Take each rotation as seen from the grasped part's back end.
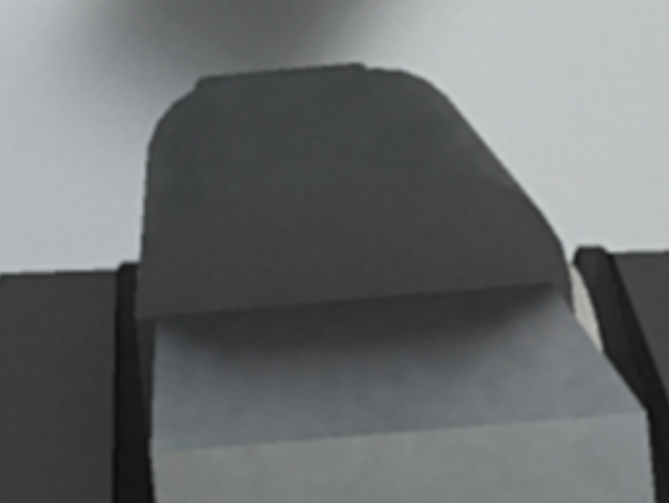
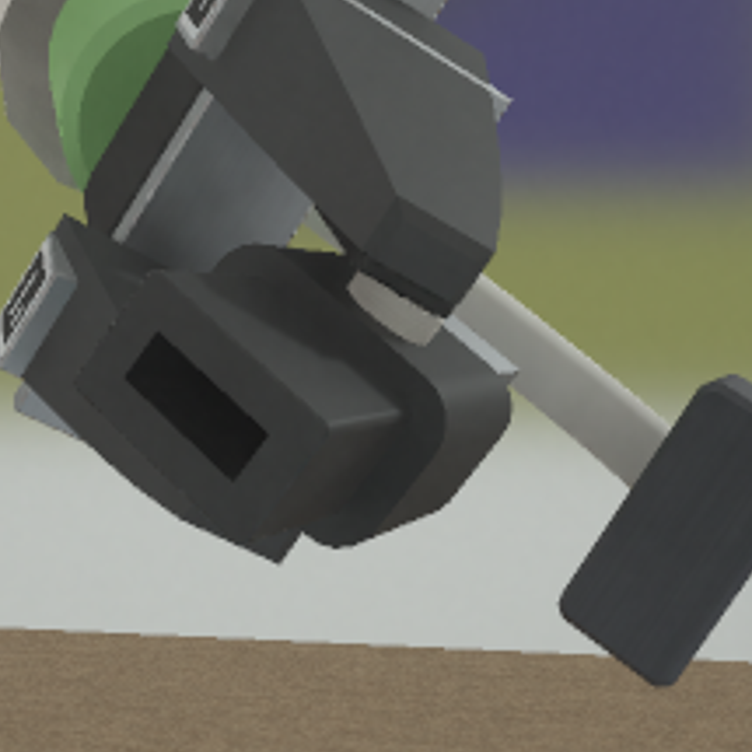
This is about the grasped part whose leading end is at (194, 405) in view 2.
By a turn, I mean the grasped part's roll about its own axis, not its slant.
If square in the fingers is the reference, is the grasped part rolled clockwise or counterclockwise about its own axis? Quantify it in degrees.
3 deg counterclockwise

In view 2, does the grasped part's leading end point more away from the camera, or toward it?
Toward

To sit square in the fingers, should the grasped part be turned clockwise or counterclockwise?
Clockwise

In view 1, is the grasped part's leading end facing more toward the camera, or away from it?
Away
